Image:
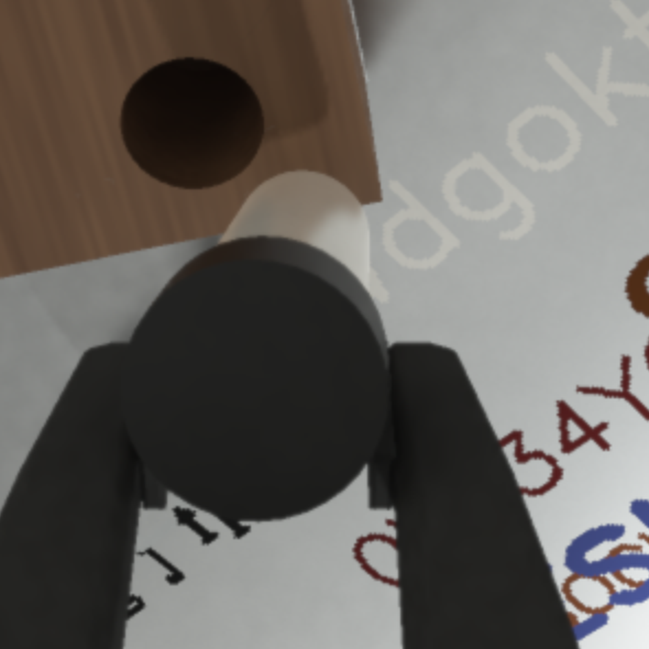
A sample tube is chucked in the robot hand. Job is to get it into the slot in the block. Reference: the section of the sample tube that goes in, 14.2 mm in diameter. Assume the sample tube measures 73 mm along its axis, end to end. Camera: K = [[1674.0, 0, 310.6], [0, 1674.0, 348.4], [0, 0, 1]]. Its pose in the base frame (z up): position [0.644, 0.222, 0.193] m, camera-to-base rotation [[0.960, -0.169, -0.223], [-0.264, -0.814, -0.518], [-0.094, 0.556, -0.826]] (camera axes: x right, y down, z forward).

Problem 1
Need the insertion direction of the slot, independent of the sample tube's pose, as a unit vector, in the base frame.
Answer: [-0.13, 0.01, -0.99]
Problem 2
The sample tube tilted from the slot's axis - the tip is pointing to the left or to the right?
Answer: Right
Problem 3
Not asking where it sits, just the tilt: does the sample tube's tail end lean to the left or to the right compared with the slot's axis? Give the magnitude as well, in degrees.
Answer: Left, 4 degrees
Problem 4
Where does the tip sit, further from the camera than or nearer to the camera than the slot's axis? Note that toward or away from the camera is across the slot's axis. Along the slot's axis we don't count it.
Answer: Further
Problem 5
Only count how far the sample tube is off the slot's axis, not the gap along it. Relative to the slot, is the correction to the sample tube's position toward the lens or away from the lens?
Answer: Toward the lens
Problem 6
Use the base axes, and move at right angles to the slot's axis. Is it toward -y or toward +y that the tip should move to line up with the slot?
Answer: +y
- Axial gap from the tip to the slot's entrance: 0.61 cm
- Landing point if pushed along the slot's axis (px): [301, 210]
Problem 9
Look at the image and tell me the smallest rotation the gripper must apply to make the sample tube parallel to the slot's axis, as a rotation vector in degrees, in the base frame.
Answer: [21, -2, -3]
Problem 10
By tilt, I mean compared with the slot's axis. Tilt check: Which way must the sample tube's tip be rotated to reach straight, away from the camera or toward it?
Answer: The tip must be rotated 21° toward the camera.
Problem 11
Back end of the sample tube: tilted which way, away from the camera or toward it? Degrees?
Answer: Toward the camera, 21°
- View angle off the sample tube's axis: 8 degrees
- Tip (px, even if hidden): [302, 236]
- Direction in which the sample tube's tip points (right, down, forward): [0.04, -0.20, 0.98]
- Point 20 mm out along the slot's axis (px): [186, 213]
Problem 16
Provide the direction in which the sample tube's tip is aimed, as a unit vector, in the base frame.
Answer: [-0.15, -0.35, -0.92]
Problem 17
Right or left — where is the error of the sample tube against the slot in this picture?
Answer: Right
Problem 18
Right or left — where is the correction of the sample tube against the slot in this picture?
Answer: Left
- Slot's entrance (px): [192, 124]
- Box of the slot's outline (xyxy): [120, 57, 263, 188]
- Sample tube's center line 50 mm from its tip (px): [274, 325]
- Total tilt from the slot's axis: 21 degrees
